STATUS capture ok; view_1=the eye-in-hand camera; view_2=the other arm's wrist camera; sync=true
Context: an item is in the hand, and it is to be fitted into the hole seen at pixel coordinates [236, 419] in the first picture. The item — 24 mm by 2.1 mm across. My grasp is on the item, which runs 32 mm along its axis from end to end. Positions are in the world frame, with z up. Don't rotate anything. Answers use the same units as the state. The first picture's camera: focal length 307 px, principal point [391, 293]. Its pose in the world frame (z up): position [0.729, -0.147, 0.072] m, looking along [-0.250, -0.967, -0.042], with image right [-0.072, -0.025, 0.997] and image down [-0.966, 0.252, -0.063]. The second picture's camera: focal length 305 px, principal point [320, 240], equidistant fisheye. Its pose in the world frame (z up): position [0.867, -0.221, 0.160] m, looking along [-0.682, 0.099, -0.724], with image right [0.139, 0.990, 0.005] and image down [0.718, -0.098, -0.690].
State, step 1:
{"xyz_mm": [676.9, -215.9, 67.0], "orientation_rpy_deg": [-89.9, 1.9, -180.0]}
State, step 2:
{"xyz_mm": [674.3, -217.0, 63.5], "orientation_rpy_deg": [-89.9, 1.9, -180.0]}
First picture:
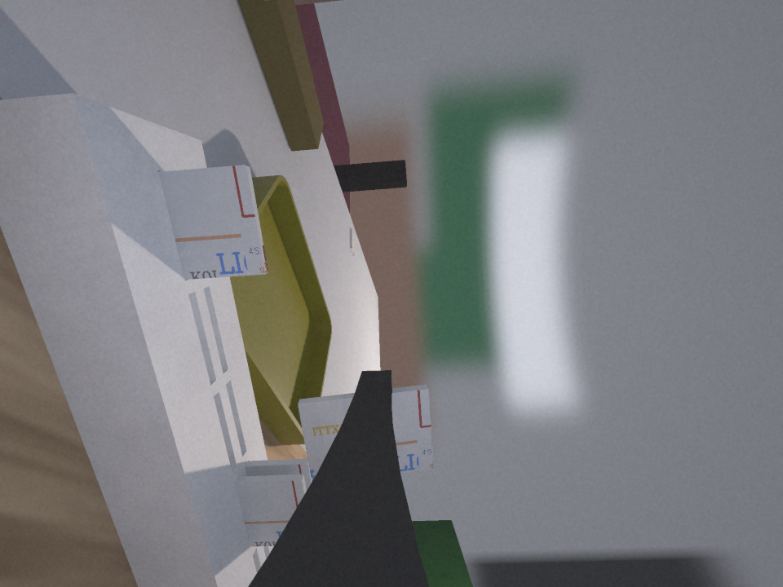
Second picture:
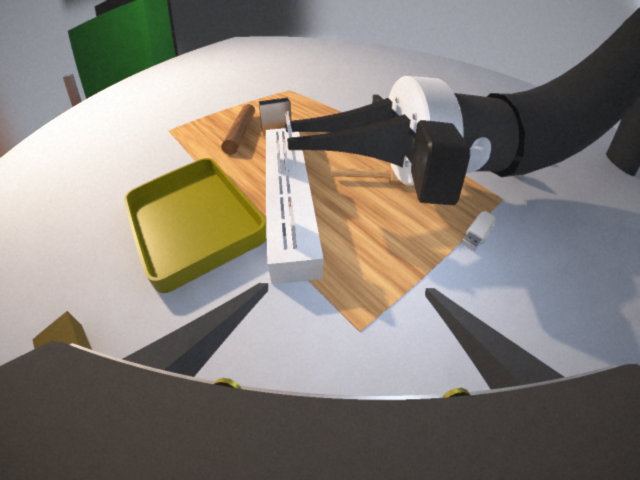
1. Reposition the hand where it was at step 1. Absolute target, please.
[676.9, -215.9, 67.0]

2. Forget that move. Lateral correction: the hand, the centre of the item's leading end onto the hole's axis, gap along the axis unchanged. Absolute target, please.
[673.7, -228.8, 63.5]
